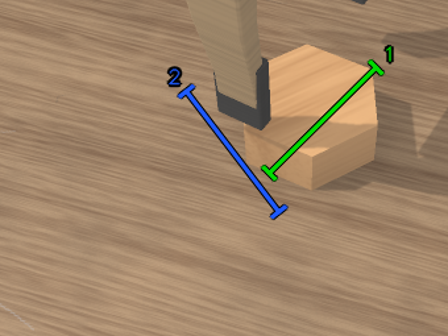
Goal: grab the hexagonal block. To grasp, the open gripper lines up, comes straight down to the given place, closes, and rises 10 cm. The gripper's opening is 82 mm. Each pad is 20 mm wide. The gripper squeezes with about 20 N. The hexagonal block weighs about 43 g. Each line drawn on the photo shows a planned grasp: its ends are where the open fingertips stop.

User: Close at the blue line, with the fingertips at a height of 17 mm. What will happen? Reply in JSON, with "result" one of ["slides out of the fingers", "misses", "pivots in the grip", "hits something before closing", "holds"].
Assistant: {"result": "slides out of the fingers"}
